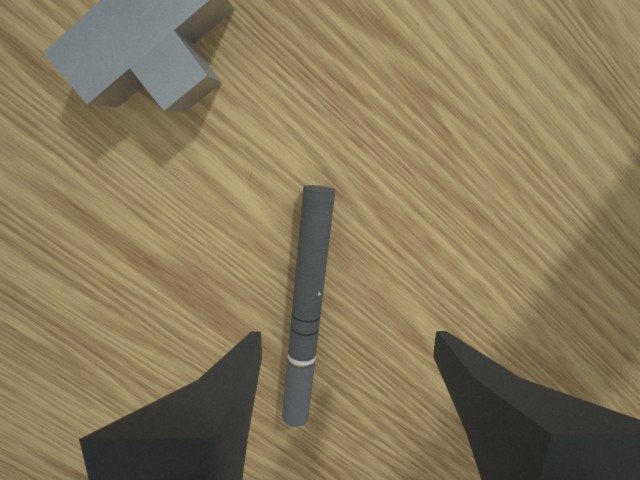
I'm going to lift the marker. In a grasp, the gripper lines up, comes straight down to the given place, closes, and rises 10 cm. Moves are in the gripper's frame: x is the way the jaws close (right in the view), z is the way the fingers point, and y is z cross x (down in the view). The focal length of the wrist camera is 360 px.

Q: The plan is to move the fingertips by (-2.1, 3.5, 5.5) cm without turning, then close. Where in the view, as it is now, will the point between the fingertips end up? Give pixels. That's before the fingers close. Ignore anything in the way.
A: (297, 341)

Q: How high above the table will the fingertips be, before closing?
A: 1.6 cm

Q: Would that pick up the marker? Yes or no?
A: No

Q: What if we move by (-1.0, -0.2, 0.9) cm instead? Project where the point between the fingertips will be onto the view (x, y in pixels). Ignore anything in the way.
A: (321, 325)
